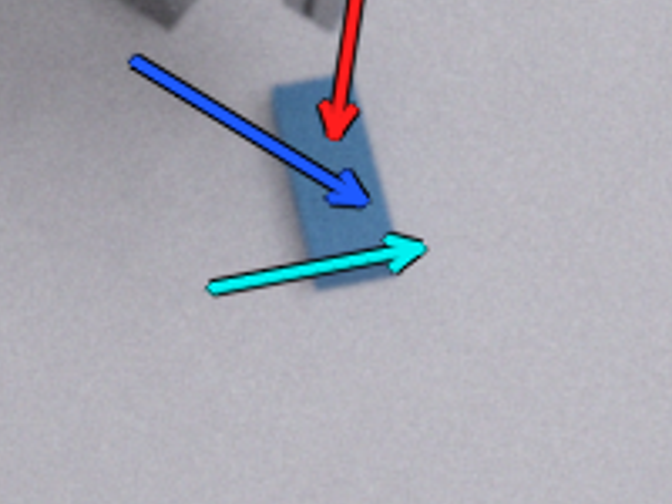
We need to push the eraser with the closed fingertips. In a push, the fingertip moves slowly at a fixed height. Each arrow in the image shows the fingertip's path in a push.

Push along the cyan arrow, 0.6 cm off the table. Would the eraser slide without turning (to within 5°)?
No.
